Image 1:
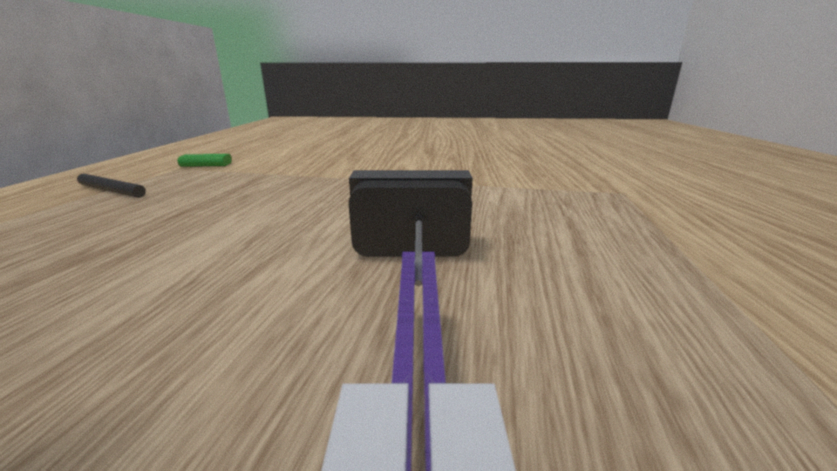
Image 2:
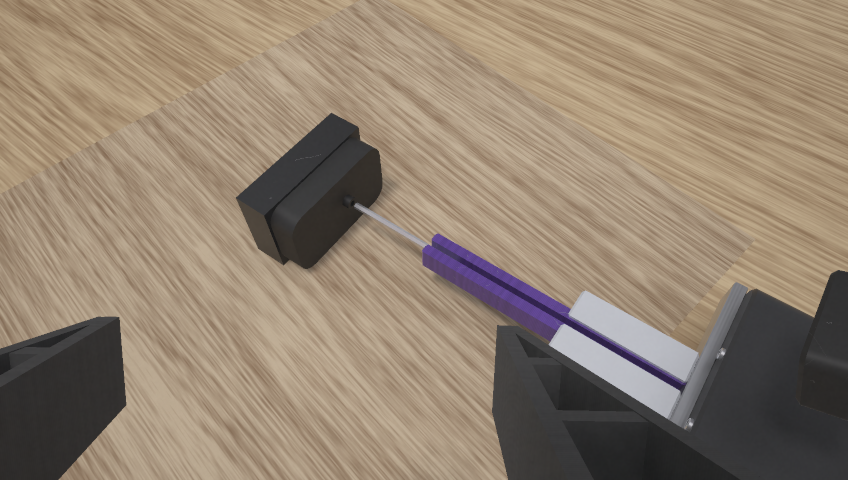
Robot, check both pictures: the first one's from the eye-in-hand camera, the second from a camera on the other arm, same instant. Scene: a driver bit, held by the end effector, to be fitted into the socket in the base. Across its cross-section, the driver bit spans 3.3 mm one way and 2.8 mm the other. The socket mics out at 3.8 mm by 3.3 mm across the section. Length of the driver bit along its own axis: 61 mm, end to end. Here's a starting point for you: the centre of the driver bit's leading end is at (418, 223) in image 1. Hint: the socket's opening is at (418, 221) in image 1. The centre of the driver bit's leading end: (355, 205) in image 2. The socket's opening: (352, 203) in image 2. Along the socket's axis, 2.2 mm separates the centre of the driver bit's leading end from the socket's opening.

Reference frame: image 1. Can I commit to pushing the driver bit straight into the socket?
Yes. It's lined up and straight, so slide it straight in.
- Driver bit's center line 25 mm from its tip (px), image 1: (418, 243)
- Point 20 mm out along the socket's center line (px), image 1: (418, 237)
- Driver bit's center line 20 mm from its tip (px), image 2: (387, 223)
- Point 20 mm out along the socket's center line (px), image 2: (383, 221)
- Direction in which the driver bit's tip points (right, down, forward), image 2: [-0.81, -0.47, 0.33]
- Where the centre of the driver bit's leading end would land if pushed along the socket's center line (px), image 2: (352, 203)
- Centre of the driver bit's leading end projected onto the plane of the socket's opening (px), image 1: (418, 221)
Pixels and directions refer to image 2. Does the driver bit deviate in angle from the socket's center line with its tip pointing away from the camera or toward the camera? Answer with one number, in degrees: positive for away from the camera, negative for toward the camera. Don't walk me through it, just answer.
0
